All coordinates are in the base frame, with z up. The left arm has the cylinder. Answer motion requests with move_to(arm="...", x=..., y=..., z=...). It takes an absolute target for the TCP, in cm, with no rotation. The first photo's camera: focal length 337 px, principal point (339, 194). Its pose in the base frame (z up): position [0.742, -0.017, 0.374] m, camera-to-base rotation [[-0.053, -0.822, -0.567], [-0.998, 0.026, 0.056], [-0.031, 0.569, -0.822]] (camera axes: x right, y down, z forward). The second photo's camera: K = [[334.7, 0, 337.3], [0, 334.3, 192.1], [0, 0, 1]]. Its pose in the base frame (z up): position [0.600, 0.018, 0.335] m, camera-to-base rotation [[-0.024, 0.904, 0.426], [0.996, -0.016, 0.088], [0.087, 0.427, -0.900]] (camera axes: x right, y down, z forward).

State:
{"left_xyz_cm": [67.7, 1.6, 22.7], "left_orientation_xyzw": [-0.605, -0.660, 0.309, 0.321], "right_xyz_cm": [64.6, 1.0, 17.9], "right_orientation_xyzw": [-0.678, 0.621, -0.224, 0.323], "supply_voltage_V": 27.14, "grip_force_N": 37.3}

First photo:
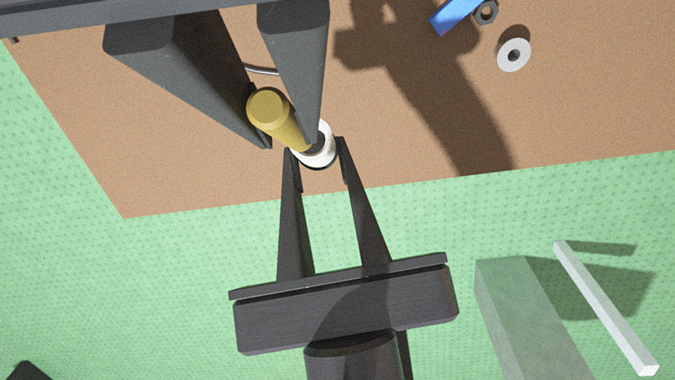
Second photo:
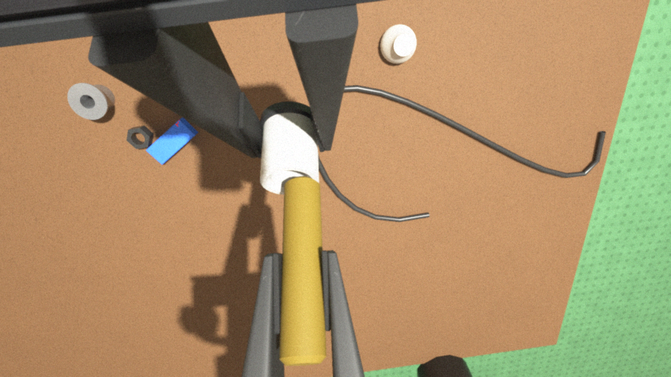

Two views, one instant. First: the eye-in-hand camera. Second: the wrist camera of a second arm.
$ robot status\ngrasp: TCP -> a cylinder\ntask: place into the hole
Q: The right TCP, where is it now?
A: [64.6, 1.0, 17.9]

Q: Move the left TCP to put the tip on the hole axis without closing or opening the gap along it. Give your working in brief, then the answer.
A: Now at [67.7, 1.6, 22.7]
Move by [0.0, -0.5, 0.0]
x: 67.7 + 0.0 = 67.7
y: 1.6 - 0.5 = 1.1
z: 22.7 + 0.0 = 22.7
So: move_to(arm="left", x=67.7, y=1.1, z=22.7)

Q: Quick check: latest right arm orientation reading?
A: [-0.678, 0.621, -0.224, 0.323]
